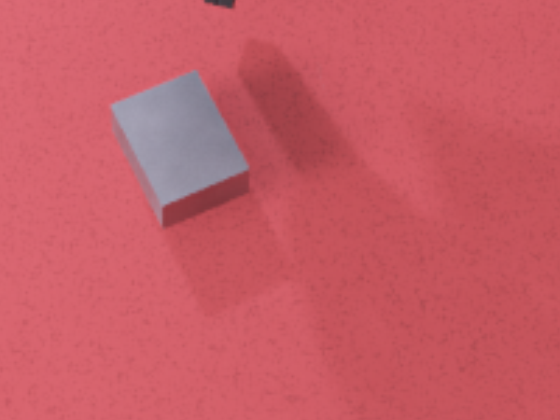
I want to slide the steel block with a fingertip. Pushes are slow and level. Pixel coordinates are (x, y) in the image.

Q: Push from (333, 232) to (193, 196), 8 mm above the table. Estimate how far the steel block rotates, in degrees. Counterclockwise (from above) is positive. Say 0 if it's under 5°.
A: -14
